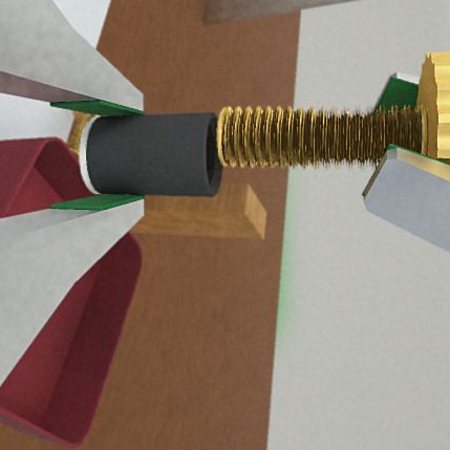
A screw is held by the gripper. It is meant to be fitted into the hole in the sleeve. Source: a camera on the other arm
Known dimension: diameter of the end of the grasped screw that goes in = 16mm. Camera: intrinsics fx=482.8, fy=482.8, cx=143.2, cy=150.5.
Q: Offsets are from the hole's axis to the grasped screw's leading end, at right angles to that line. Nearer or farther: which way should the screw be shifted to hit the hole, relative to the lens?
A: Farther

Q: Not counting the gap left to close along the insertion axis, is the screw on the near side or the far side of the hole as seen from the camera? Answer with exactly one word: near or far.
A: near

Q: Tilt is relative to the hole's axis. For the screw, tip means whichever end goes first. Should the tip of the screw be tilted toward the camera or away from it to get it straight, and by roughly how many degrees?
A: Toward the camera, 2.4°

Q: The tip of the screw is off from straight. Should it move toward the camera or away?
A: toward

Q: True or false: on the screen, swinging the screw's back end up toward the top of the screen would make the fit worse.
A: False

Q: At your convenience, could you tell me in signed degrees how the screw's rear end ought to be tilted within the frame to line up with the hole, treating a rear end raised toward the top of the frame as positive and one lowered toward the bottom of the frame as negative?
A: +1.7°

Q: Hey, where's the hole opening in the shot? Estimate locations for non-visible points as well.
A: [214, 154]

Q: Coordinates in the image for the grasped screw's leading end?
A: [223, 136]

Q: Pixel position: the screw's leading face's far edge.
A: [229, 137]

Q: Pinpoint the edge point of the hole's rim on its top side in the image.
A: [214, 124]

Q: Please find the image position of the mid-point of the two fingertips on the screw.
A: [378, 129]

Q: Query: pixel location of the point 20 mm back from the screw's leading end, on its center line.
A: [303, 137]

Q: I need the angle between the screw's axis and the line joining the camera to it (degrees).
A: 76.0

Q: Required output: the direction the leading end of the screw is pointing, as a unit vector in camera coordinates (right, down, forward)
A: [-0.92, -0.02, 0.40]

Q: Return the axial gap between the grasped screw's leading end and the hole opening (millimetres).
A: 3.1

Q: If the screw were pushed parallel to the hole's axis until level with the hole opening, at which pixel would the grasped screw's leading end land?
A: [211, 137]

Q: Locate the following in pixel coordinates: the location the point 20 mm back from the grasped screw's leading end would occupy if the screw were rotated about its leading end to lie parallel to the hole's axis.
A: [303, 135]
